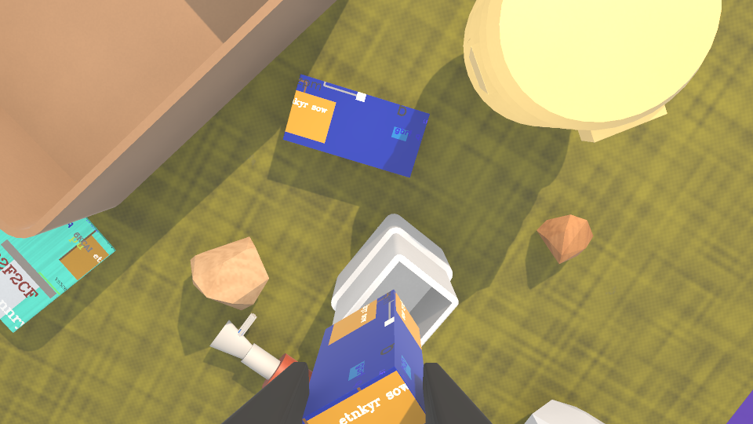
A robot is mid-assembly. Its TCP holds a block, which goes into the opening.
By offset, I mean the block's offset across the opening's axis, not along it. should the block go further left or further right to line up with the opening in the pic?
further right

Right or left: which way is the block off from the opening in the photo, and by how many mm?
Left, 6 mm

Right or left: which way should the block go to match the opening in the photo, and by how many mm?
Right, 6 mm

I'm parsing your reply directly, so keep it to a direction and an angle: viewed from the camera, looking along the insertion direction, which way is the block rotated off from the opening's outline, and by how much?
clockwise 19.2°

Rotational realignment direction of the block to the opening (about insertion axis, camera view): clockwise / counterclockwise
counterclockwise

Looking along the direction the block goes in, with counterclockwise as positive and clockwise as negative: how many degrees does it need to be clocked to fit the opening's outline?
19.2°

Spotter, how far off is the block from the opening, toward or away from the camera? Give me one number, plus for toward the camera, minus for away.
-1 mm

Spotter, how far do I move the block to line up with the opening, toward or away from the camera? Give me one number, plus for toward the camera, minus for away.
+1 mm

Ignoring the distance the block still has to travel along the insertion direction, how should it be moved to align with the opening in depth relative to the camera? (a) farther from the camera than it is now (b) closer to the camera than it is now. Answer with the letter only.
b

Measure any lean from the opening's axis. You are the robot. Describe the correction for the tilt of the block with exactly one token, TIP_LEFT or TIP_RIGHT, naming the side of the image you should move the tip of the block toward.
TIP_LEFT

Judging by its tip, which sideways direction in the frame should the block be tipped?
Left

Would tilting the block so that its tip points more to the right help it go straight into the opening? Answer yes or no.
no

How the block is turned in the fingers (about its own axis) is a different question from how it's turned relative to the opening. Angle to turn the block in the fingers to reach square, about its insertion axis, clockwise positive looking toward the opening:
+31.6°
